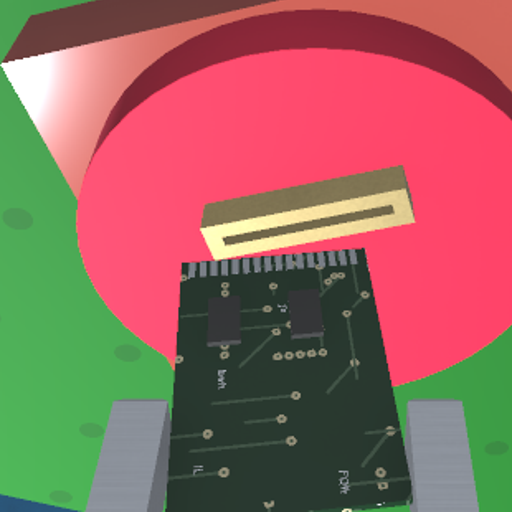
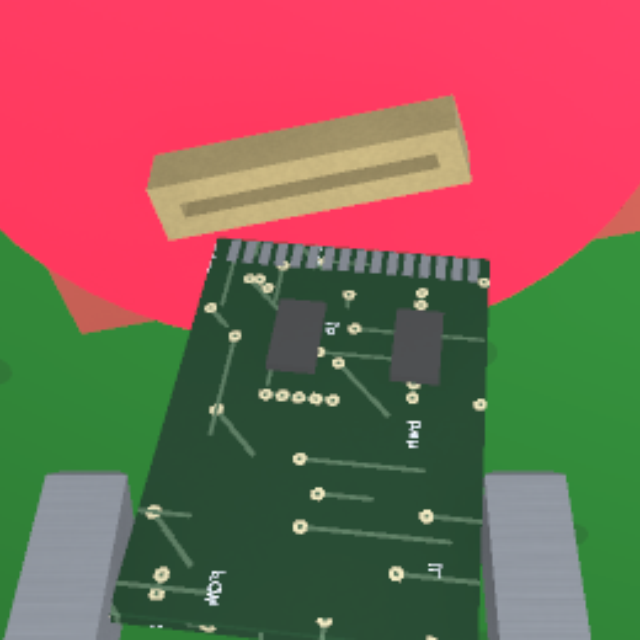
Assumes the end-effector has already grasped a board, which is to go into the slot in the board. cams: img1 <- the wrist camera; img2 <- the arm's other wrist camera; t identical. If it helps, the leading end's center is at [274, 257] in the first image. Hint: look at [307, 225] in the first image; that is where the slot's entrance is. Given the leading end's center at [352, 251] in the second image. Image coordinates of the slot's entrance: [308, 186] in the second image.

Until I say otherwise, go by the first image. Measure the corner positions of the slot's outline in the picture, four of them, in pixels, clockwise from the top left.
[221, 237], [392, 204], [394, 213], [225, 245]

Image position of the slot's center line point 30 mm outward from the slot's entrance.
[304, 355]

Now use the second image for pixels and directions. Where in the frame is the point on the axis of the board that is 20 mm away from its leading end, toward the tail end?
[331, 384]

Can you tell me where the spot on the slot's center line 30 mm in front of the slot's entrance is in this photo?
[295, 370]

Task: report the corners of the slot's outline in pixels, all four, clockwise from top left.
[179, 204], [436, 153], [440, 167], [185, 217]

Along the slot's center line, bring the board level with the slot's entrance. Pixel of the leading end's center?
[353, 196]

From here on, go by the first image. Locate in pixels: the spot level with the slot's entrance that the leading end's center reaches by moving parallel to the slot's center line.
[277, 219]

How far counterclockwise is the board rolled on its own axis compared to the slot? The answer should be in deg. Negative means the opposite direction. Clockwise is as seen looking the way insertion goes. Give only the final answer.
-15

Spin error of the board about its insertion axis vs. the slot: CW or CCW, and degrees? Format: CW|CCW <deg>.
CW 15

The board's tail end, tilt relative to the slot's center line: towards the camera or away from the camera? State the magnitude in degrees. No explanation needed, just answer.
2° towards

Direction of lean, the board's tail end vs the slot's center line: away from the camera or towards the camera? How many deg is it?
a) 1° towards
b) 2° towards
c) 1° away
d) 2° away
b

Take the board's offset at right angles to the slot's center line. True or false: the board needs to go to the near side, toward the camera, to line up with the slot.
False

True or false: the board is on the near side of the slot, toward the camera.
True

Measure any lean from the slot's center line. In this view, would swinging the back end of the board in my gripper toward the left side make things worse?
No

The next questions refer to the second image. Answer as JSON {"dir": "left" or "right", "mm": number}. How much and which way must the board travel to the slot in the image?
{"dir": "left", "mm": 6}
